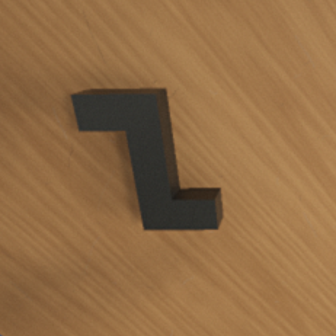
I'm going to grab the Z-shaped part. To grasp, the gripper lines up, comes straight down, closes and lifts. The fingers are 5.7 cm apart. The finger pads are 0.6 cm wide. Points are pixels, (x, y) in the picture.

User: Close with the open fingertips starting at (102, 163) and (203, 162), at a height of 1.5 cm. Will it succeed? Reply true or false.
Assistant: true
